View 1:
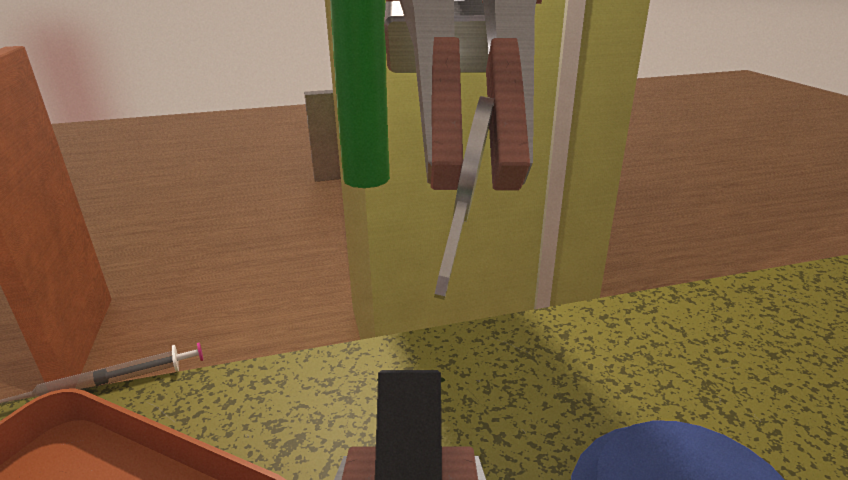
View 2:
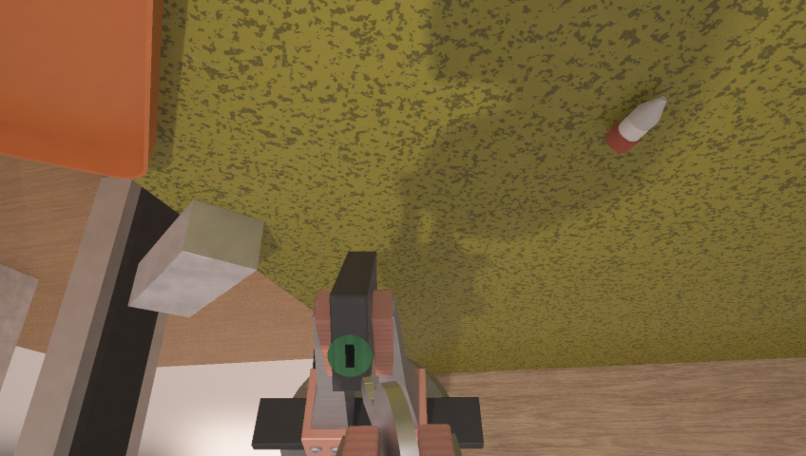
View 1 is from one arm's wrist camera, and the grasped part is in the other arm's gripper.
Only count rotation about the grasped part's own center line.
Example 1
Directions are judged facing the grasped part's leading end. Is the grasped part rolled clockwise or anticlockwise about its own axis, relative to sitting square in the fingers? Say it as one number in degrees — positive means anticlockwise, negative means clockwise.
-0.5

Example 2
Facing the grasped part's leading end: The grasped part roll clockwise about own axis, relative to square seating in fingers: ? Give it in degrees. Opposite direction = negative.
0.5
